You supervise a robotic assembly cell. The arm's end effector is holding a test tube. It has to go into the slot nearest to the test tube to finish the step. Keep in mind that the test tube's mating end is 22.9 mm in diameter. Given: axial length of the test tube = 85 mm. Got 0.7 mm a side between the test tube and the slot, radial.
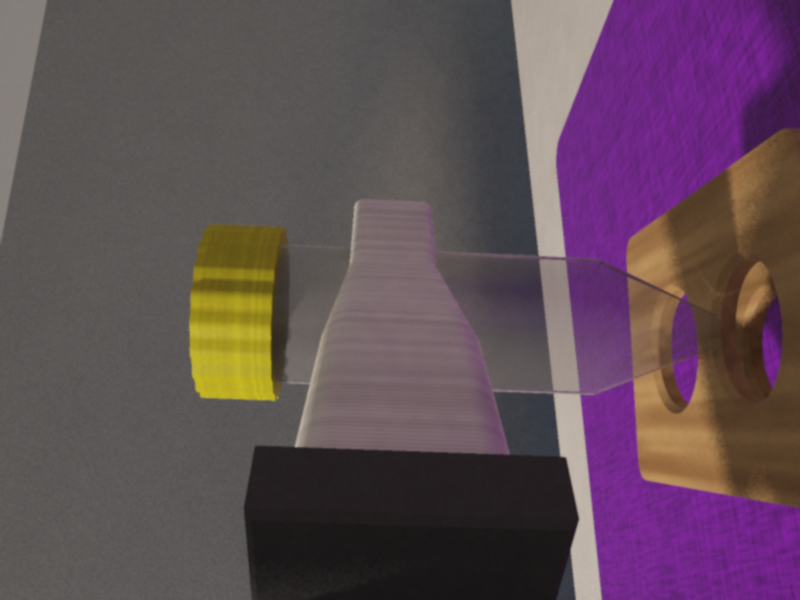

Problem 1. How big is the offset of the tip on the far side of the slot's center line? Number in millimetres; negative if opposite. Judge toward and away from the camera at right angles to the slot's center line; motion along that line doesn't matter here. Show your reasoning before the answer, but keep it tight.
Tip at [714, 331], slot at [743, 330]
Gap along the axis ≈ 5.1 mm
Pushed straight in, it lands at [743, 331]
Its miss has a component of 0.7 px toward the camera
Scale that way ≈ 2.65 px/mm
Offset = 0.7 / 2.65 = 0.3 mm
So: -0.3
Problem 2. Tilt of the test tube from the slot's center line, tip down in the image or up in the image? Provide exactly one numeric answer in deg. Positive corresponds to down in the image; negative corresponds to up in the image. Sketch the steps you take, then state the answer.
Tip at [714, 331]
50 mm back along its center line: [418, 319]
If it were straight, that would be at [418, 335]
The difference has a component of 15.9 px up in the image
At about 6.01 px/mm, that's 15.9 / 6.01 = 2.6 mm
Its back end leans asin(2.6 / 50) = 3° that way, so its tip points down in the image
So: 3
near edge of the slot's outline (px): [778, 330]
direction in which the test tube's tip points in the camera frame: [1.00, 0.04, 0.04]
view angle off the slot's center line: 65°
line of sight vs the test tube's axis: 68°
